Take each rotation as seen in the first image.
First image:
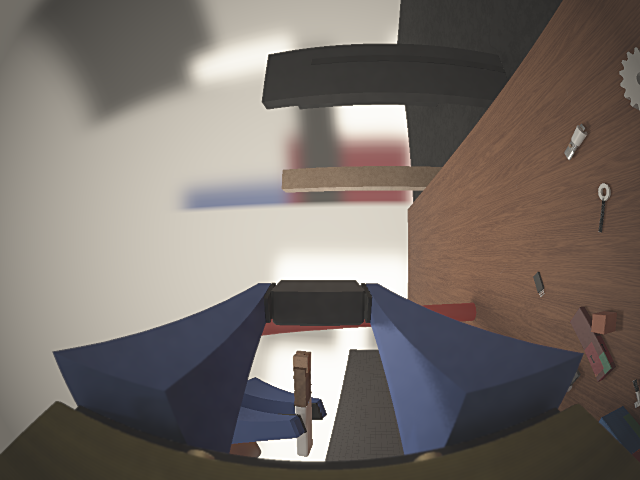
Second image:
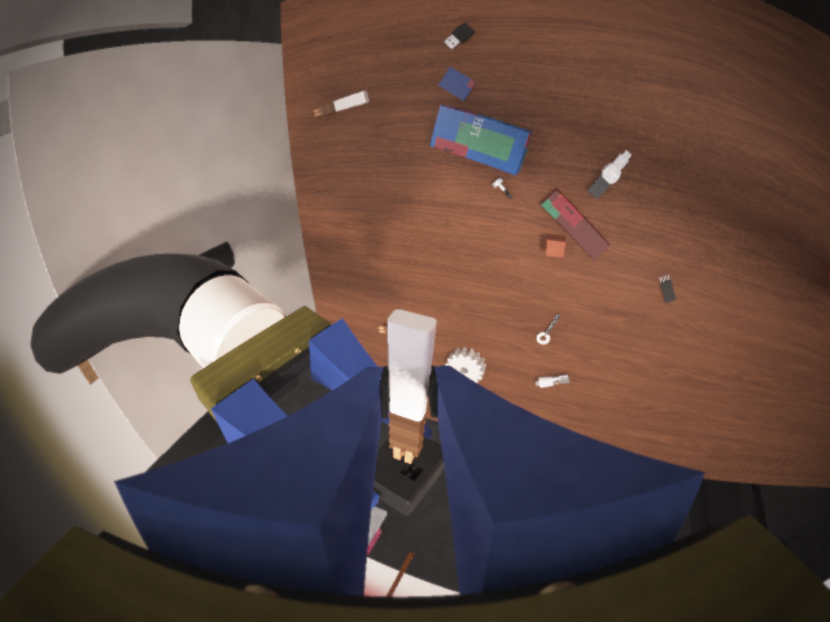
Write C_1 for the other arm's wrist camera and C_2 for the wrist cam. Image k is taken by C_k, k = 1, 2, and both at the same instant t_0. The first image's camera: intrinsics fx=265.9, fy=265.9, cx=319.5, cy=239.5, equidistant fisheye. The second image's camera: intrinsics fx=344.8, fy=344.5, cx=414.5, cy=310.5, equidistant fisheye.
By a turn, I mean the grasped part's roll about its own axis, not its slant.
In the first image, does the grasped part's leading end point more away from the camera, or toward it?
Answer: toward

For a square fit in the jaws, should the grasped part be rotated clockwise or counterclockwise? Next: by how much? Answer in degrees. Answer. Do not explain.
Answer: 22 degrees clockwise

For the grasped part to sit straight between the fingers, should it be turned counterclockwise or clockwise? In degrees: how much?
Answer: 22 degrees clockwise
